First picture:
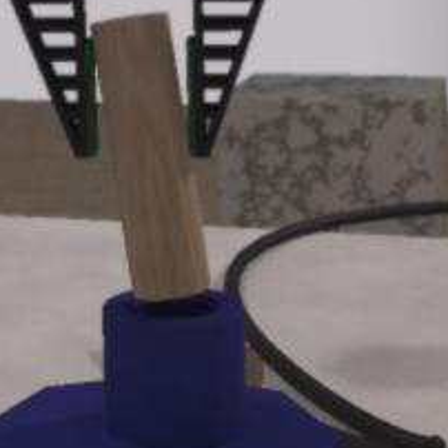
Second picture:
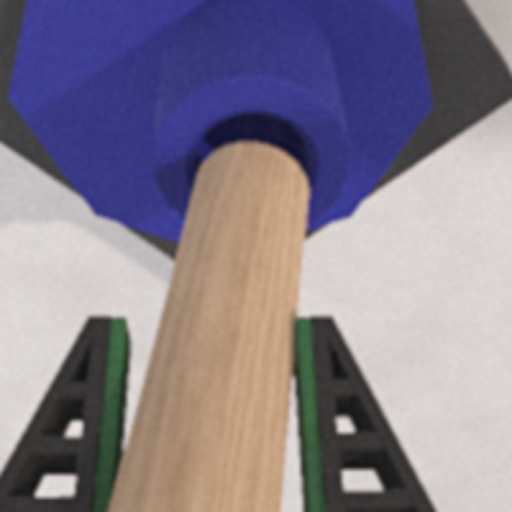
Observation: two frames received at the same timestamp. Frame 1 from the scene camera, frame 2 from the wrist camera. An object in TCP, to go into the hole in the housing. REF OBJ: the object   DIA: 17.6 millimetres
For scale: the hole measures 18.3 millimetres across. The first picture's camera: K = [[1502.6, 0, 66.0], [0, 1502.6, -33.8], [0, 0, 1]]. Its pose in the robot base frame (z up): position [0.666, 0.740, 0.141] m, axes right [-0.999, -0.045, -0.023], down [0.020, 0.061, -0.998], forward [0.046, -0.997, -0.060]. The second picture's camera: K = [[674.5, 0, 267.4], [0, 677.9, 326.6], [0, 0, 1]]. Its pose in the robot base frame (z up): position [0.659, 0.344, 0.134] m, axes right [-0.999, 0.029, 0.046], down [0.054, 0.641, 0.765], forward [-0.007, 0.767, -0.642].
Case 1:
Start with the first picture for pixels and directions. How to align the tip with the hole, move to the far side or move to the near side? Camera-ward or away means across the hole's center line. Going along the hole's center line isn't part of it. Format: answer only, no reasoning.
Far side
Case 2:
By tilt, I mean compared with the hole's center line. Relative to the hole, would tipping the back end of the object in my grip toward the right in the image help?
Yes
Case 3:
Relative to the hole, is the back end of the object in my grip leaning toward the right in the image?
No
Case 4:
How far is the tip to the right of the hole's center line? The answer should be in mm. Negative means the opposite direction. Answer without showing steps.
0
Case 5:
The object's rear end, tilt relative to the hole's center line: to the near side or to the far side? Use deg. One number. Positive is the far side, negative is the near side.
1
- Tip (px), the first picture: [172, 288]
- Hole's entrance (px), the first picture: [173, 304]
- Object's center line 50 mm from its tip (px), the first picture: [136, 65]
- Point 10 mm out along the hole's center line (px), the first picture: [172, 260]
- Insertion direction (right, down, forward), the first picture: [0.02, 1.00, 0.06]
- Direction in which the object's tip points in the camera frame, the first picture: [0.16, 0.99, 0.03]
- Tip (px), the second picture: [252, 191]
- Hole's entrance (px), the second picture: [252, 169]
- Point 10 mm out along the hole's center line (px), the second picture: [254, 210]
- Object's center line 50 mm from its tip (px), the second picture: [202, 479]
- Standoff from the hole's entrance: 4 mm
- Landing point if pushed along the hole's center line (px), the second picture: [251, 175]
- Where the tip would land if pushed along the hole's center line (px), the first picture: [172, 306]
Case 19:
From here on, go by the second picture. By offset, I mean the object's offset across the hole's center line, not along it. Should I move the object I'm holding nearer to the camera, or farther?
I should move it nearer.
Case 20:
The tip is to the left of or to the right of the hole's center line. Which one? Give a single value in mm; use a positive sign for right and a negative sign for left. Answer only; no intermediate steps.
0
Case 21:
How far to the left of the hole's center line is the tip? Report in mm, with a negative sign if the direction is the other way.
0
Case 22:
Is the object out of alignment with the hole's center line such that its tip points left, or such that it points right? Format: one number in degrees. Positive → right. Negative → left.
8
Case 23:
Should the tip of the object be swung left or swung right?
It should be swung left.
